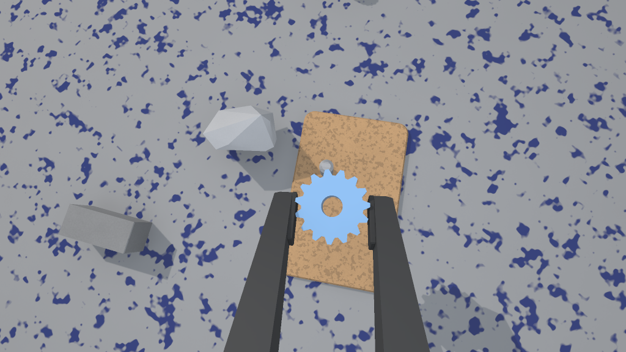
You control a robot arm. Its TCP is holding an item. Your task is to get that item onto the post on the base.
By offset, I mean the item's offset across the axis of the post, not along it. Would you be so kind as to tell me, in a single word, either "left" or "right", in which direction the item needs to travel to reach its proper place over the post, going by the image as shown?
left
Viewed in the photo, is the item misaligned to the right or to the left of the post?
Right
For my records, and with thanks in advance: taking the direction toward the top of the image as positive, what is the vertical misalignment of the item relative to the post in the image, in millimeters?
-25.6 mm
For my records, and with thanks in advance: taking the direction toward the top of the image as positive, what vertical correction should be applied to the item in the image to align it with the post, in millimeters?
+25.6 mm
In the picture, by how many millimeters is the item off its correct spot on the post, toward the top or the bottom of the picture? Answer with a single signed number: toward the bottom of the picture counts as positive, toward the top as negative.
+25.6 mm
